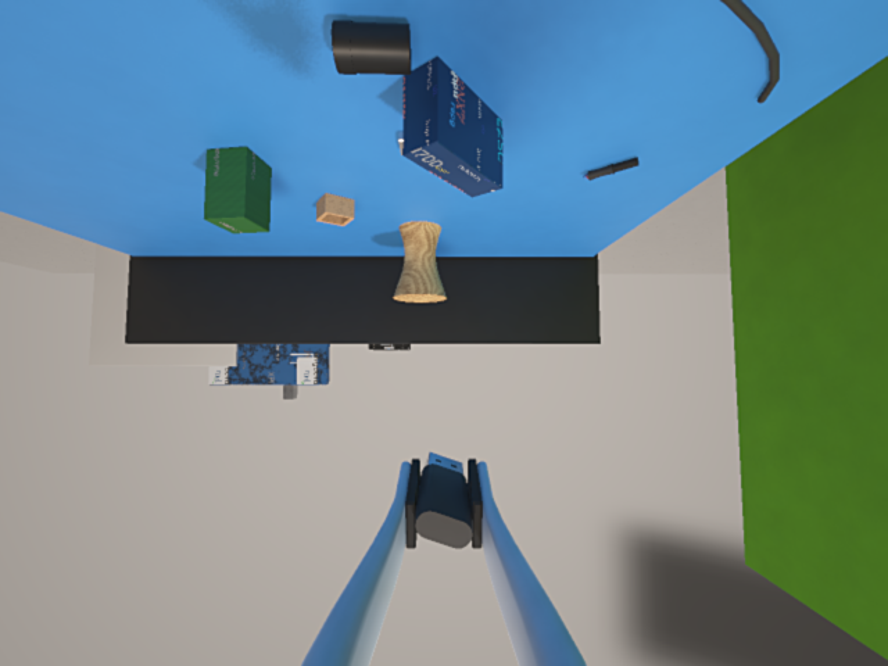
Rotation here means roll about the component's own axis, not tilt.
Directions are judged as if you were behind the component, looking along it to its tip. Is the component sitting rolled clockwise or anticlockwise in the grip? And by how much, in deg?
Clockwise, 19°

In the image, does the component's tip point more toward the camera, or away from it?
Away
